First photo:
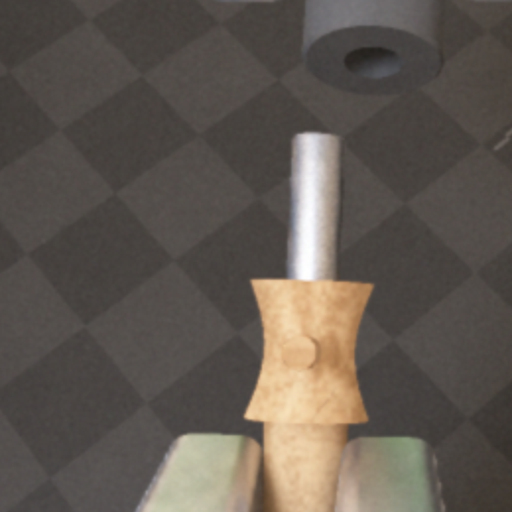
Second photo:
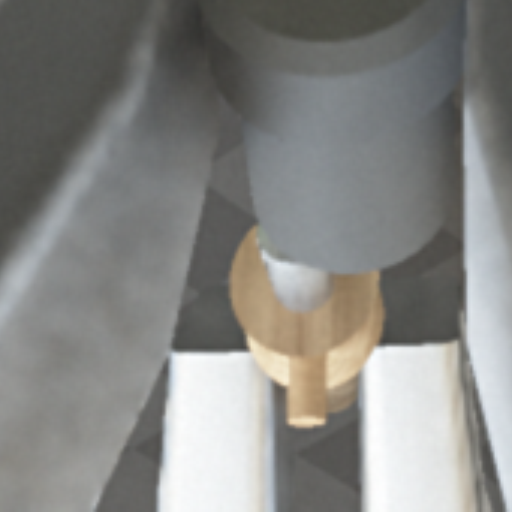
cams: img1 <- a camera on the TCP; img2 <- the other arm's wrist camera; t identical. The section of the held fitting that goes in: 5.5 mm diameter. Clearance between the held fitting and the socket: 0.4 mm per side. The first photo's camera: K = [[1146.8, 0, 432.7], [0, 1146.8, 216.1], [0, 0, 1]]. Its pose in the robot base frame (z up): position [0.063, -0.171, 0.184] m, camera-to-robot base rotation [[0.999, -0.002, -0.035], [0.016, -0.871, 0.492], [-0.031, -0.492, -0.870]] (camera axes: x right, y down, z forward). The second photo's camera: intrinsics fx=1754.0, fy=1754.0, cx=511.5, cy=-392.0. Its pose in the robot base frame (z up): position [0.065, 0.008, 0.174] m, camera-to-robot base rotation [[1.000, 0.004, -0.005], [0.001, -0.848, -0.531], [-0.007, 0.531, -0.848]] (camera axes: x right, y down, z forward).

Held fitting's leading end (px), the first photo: [319, 137]
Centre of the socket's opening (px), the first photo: [373, 62]
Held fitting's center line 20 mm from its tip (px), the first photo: [310, 330]
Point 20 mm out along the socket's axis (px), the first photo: [366, 237]
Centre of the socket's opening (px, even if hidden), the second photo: [355, 184]
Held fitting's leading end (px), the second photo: [291, 229]
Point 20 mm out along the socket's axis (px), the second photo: [368, 328]
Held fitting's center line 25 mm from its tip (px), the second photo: [311, 306]
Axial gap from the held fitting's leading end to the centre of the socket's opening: 8.2 mm
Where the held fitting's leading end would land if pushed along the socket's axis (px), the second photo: [283, 167]
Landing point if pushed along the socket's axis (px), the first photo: [323, 69]
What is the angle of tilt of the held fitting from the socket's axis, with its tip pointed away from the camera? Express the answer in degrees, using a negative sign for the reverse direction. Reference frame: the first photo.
-18
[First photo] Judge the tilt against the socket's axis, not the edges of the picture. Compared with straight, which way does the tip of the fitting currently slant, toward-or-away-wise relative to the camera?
Toward the camera
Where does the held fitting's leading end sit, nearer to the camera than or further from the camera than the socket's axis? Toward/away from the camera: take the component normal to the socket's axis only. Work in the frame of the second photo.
Further
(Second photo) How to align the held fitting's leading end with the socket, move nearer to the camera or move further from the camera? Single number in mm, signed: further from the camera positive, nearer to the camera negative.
-2.4
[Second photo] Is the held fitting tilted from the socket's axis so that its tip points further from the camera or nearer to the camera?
Nearer
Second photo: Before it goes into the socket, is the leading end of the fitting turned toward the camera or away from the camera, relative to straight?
toward
